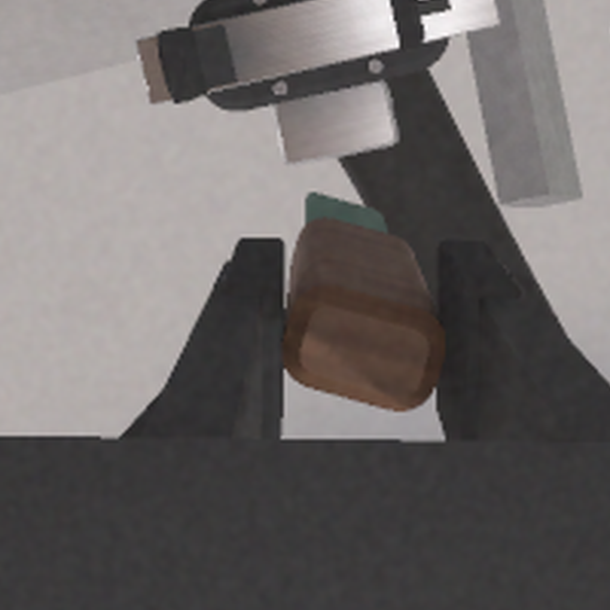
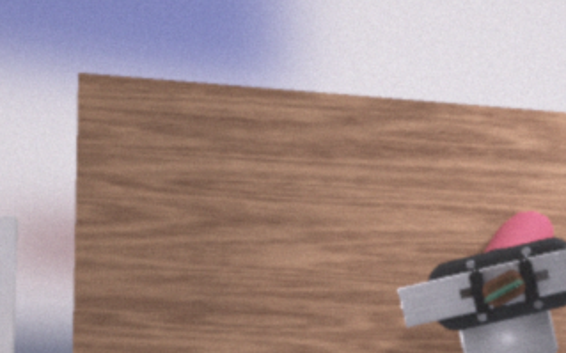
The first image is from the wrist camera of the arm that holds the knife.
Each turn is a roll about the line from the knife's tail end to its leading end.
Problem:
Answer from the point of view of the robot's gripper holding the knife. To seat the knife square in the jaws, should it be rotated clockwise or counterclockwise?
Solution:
Counterclockwise
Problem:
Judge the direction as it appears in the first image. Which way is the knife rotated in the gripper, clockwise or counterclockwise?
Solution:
Clockwise
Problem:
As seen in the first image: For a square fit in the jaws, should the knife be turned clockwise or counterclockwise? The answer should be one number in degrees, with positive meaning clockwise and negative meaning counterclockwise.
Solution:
-15
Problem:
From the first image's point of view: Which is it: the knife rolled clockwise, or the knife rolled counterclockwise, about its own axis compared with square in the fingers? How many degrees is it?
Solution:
Clockwise, 15°
